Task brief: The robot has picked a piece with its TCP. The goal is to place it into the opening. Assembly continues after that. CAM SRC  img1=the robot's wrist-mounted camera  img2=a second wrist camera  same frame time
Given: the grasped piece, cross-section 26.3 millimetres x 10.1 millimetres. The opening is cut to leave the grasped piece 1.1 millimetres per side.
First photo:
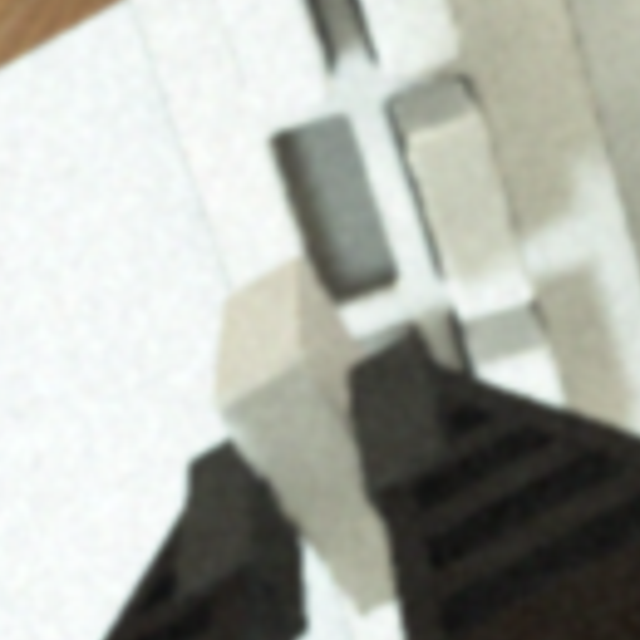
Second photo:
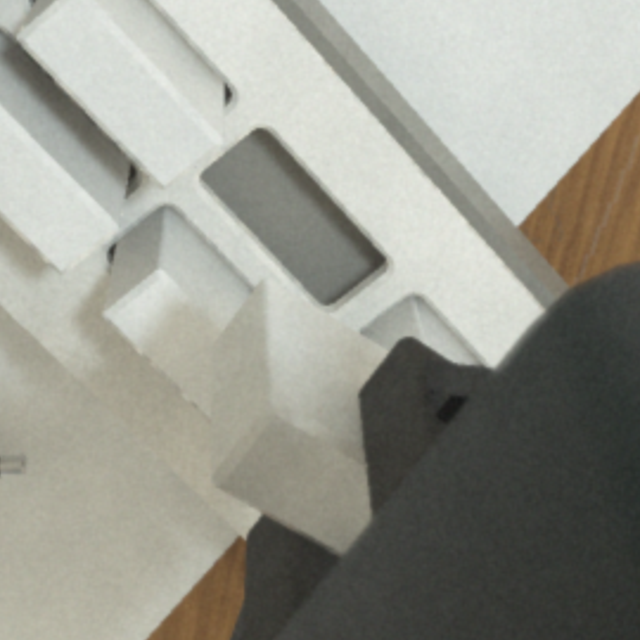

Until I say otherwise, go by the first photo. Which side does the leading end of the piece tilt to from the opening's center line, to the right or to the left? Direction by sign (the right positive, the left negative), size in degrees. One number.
0

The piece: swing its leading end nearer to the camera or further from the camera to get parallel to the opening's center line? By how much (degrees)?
0°

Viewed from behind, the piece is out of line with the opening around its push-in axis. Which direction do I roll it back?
Clockwise

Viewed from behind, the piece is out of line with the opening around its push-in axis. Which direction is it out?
Counterclockwise

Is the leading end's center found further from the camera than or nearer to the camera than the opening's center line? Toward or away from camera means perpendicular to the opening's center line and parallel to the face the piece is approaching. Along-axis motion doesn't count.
further

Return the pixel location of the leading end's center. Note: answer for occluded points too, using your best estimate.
(323, 368)

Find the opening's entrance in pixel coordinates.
(337, 214)

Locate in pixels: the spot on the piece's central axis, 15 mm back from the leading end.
(328, 434)

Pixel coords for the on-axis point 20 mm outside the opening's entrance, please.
(344, 264)

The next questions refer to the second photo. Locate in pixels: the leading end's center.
(339, 370)

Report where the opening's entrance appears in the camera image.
(295, 225)

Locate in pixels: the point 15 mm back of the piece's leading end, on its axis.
(352, 448)

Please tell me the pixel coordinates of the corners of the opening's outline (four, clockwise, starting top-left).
(193, 180), (261, 124), (394, 268), (327, 321)

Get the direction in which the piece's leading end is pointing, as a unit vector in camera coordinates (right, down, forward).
[-0.04, -0.32, 0.95]

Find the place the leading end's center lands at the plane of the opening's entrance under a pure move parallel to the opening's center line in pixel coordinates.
(314, 201)

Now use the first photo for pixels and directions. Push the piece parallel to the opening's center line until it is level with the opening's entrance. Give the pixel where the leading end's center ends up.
(310, 229)
